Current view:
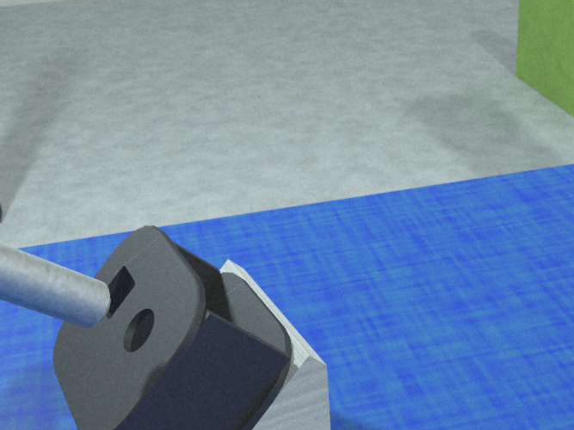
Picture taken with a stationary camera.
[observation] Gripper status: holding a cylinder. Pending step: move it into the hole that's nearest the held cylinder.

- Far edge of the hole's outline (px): [128, 325]
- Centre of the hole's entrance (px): [138, 330]
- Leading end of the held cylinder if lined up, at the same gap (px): [90, 305]
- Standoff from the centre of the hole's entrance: 15.0 mm
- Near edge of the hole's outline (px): [149, 335]
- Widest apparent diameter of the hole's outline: 48 px
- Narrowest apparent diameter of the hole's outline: 23 px
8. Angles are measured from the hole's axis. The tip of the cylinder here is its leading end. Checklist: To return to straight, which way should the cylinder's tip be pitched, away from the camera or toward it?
The tip should be pitched 8° toward the camera.
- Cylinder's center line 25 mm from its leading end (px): [10, 274]
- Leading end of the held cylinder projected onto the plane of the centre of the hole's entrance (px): [148, 331]
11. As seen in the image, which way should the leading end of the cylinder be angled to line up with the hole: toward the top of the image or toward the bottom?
bottom
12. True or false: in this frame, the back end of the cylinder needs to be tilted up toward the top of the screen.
True
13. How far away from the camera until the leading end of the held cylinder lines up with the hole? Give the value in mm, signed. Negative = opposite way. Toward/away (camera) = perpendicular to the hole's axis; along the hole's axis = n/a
4.5
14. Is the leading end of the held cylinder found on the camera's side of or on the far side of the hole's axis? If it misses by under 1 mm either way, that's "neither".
Camera's side
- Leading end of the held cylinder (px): [99, 306]
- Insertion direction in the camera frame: [0.66, 0.47, 0.59]
